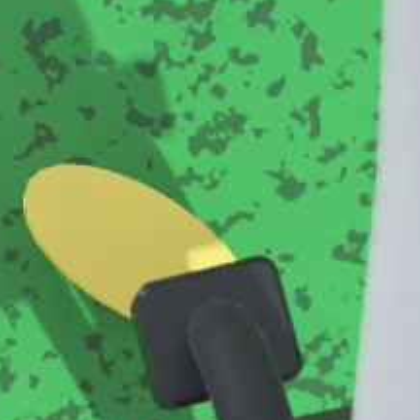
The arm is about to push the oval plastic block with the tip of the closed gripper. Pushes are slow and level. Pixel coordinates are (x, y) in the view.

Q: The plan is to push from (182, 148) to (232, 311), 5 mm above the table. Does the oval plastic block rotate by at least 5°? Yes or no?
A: Yes
